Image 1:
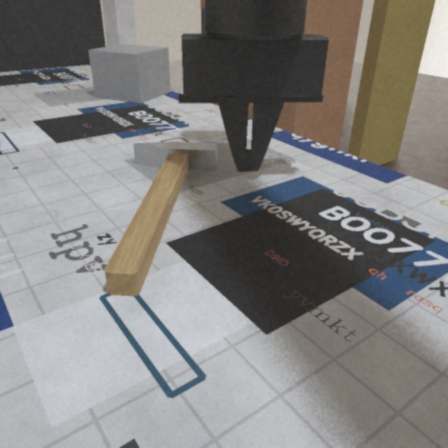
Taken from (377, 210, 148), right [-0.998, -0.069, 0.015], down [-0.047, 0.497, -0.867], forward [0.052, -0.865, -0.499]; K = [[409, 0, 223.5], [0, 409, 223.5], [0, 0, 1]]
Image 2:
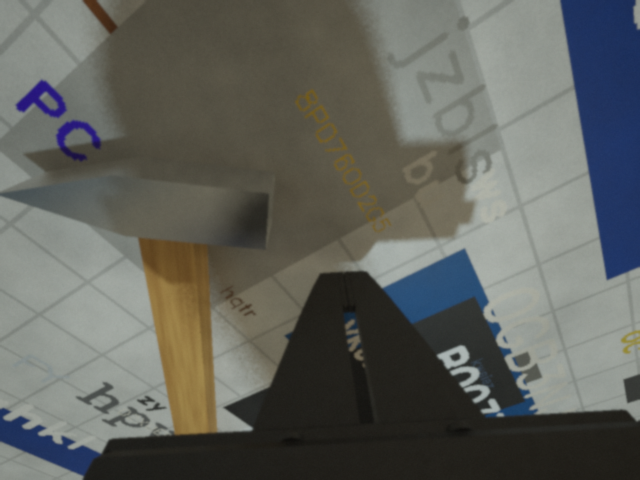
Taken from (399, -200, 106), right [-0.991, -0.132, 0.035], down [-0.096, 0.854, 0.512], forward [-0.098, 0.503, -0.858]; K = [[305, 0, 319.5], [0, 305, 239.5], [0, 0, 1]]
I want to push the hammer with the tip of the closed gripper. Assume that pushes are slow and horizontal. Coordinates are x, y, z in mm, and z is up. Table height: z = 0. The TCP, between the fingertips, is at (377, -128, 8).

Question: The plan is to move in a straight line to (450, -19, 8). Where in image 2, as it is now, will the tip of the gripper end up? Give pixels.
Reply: (180, 419)

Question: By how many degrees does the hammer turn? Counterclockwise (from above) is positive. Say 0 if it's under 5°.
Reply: -12
